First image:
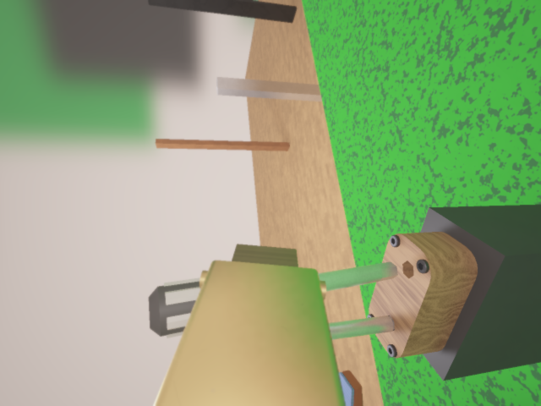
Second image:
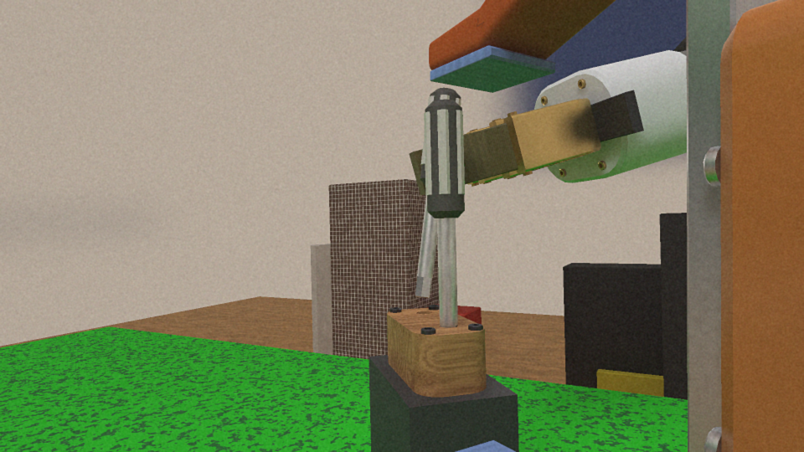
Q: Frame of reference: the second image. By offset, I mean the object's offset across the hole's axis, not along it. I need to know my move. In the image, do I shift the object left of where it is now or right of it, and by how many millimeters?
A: Right of it, 0.8 mm

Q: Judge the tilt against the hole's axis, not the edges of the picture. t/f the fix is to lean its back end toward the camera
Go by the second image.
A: true

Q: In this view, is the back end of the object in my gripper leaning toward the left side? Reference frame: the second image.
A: No

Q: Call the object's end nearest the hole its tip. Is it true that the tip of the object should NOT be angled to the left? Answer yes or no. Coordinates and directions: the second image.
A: yes

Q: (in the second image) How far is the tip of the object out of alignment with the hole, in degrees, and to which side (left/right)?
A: 8 degrees, left
